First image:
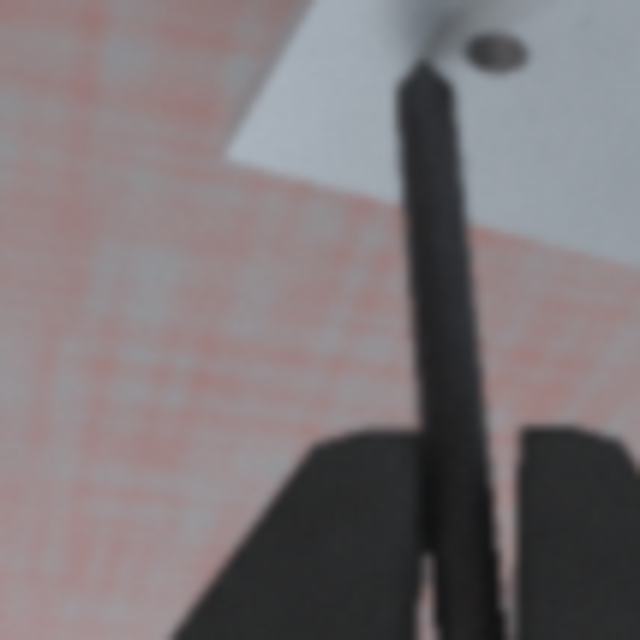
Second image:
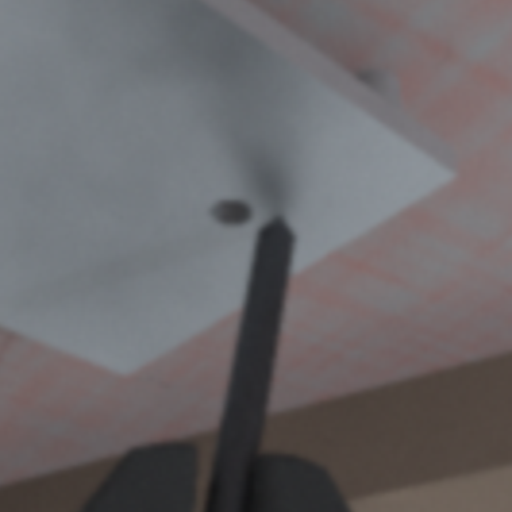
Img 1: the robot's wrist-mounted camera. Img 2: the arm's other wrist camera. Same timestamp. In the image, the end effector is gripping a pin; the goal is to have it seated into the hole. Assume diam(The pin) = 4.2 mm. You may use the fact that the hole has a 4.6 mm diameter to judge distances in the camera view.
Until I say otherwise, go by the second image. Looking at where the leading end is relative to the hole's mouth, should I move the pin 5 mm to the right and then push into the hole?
Not yet. That move goes the wrong way. Swing the pin's tail end 7.2° to the right, pivoting on its leading end. Shift the pin 5 mm to the left. Then guide it straight in.
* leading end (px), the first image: (422, 63)
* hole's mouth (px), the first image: (496, 53)
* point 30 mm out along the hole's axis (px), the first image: (478, 459)
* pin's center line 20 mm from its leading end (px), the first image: (443, 315)
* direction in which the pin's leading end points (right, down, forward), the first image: [-0.15, -0.83, 0.54]
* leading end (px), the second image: (279, 218)
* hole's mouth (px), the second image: (231, 212)
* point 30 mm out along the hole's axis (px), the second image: (218, 472)
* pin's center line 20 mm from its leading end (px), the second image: (250, 378)
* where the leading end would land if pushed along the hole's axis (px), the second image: (279, 216)
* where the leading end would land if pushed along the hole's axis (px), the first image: (422, 60)
